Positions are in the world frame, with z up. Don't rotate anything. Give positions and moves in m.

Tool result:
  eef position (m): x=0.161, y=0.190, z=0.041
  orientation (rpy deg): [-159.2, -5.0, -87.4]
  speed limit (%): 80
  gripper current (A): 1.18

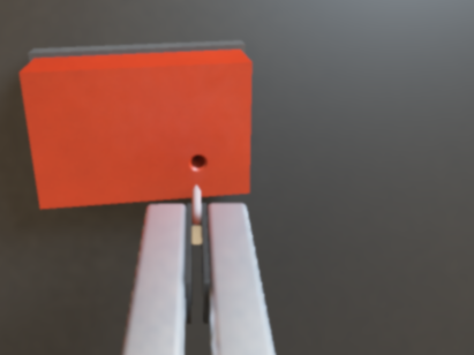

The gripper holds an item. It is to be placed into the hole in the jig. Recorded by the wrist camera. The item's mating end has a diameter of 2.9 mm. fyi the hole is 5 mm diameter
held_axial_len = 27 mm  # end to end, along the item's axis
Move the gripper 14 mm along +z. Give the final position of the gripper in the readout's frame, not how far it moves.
x=0.161, y=0.190, z=0.055
